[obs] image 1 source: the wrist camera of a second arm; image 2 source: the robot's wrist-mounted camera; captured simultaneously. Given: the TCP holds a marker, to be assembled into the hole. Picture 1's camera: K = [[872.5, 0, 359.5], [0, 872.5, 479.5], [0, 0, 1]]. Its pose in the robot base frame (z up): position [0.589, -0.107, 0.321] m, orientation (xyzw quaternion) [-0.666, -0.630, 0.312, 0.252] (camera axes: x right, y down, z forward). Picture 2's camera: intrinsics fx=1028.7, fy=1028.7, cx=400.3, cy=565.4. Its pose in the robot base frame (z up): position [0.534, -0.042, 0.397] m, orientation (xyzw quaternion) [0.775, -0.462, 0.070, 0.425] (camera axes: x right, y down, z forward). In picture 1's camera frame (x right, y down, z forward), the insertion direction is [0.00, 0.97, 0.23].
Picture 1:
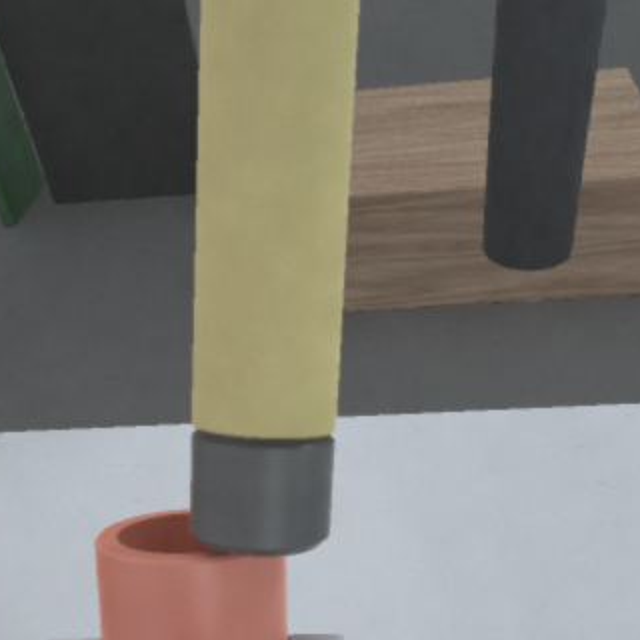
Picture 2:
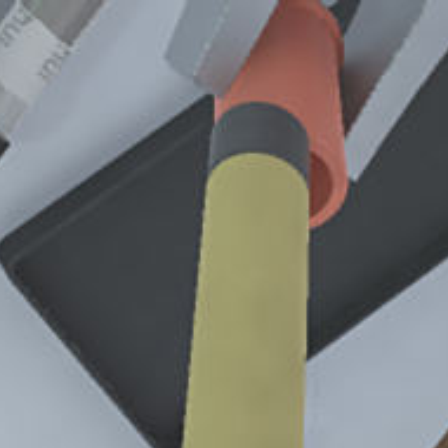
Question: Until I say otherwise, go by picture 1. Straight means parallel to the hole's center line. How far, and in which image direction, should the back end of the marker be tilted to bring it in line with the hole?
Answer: 4° to the left
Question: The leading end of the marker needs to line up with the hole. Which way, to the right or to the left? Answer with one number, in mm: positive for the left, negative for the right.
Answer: 6.9
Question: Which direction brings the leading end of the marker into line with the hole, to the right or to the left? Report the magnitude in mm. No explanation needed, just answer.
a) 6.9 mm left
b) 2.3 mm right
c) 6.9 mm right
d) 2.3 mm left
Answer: a
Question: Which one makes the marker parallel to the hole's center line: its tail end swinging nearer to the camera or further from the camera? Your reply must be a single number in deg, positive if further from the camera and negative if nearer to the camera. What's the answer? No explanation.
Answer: -1
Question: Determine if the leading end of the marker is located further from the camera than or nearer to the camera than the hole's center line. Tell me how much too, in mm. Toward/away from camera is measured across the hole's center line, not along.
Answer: 5.8 mm nearer
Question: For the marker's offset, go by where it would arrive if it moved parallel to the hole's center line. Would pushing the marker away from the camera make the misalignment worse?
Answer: No
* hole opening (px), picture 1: [191, 531]
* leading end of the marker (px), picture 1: [260, 539]
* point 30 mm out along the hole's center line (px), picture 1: [178, 237]
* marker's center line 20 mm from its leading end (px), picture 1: [267, 338]
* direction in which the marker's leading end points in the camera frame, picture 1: [-0.06, 0.98, 0.20]
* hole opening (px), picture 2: [282, 185]
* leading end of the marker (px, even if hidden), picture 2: [261, 140]
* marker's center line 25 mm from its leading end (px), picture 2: [254, 267]
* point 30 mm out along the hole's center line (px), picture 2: [290, 340]
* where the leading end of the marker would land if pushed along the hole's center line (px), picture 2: [261, 137]
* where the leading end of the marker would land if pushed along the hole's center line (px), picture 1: [260, 544]
